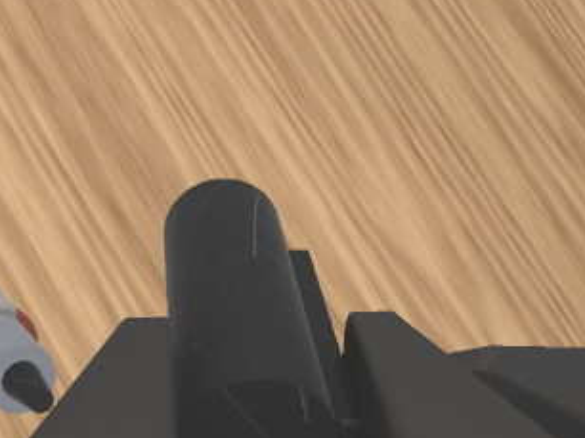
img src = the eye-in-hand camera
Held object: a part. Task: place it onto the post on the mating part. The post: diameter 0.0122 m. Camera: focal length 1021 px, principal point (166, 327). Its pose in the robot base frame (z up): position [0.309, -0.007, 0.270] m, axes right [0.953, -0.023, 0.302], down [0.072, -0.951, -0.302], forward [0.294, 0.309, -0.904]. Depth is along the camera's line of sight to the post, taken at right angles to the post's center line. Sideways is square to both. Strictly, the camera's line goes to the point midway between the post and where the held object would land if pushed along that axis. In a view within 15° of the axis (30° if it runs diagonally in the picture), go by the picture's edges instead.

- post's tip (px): (42, 401)
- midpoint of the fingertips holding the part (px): (256, 370)
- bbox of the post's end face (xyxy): [29, 389, 54, 413]
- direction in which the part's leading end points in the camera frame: [-0.02, -0.52, 0.86]
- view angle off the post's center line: 30.4°
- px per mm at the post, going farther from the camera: 6.1
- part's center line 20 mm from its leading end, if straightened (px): (304, 269)
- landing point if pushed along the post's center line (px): (193, 218)
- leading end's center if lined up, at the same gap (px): (63, 424)
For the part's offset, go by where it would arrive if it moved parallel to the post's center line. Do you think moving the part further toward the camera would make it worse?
No
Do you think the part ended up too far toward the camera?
No
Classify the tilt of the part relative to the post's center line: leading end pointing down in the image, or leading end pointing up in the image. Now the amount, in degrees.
24.7° up
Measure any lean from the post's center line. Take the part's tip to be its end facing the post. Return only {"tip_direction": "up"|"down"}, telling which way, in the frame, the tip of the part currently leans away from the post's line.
{"tip_direction": "up"}
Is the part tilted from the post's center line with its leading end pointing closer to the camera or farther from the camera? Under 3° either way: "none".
farther
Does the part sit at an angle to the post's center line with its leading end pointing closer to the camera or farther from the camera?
farther
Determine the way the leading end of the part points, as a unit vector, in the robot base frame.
[0.19, 0.76, -0.63]
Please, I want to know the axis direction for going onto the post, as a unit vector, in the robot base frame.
[-0.21, 0.56, -0.80]
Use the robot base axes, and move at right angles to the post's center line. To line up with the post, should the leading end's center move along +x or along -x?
-x
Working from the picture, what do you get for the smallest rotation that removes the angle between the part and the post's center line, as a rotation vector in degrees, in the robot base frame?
[-15, 17, 16]
